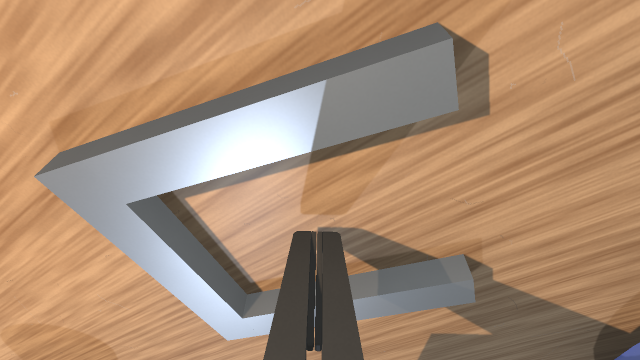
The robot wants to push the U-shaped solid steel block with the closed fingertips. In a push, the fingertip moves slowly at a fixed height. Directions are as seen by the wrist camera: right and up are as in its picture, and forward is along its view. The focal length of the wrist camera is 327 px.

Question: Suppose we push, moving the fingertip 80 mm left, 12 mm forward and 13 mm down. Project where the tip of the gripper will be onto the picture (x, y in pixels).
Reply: [111, 263]

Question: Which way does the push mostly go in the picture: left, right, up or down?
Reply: left

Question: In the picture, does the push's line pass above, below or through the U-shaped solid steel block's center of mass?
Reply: Through it

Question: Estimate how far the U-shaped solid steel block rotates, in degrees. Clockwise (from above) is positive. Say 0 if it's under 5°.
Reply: 0
